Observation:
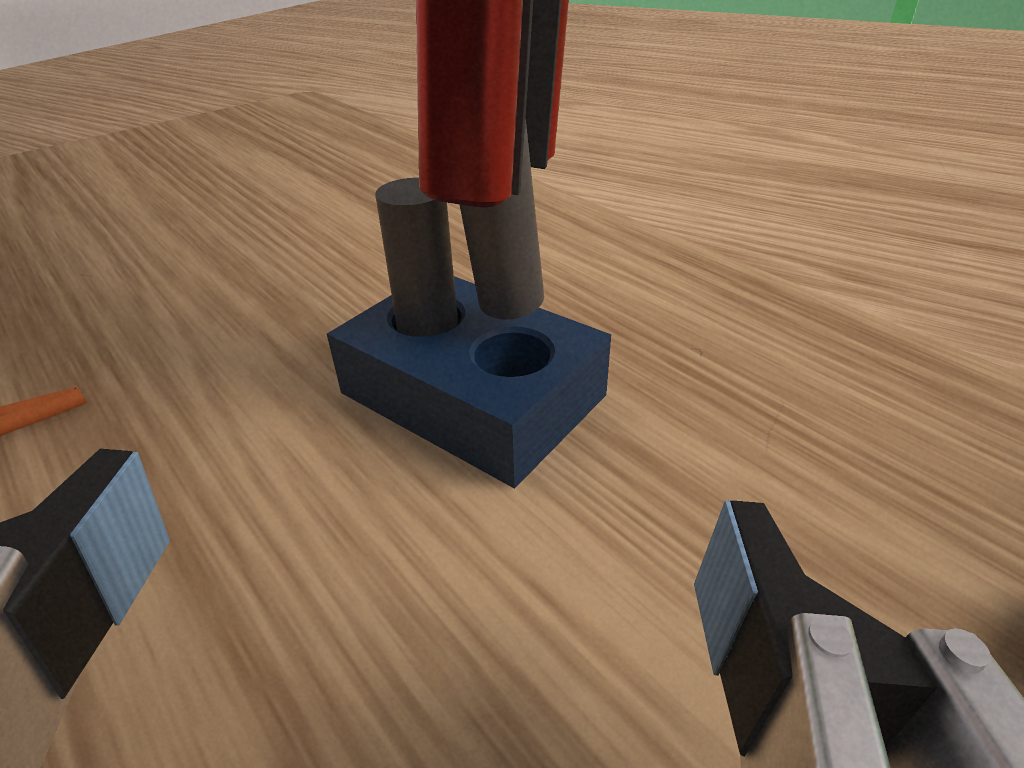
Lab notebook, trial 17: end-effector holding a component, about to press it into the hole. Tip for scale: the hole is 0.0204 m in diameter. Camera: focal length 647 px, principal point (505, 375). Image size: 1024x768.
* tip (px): (511, 298)
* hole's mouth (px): (512, 350)
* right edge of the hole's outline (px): (550, 349)
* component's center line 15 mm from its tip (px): (504, 251)
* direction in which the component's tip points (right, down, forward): [0.13, 0.71, 0.69]
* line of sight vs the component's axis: 53°
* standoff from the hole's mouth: 9.5 mm
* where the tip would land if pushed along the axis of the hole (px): (512, 327)
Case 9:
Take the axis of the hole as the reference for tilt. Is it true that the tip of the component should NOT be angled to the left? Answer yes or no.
no
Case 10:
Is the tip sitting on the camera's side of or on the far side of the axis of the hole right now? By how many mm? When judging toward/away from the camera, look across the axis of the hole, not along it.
10.9 mm to the far side
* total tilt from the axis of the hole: 8°
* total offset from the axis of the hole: 10.9 mm
